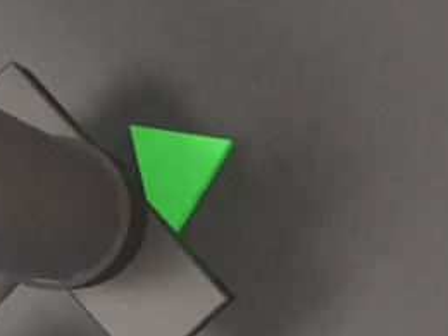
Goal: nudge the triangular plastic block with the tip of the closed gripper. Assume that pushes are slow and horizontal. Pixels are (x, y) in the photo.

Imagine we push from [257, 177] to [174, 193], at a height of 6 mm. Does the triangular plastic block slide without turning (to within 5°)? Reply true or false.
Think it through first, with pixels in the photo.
In the photo, it goes mostly left.
The center of mass is at [175, 174].
The push's line passes below the center of mass.
Pushing left, below the center of mass, turns it clockwise.
Answer: false
